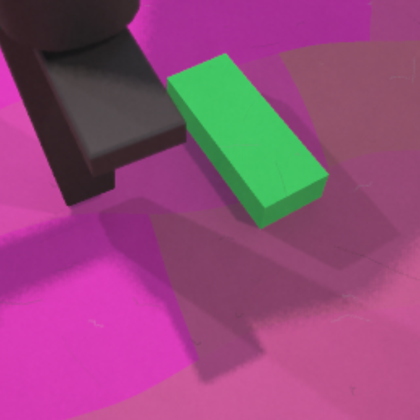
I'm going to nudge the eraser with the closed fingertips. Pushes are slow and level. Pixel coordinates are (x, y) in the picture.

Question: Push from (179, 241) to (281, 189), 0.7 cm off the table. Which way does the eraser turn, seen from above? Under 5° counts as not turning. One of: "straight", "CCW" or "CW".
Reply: CCW
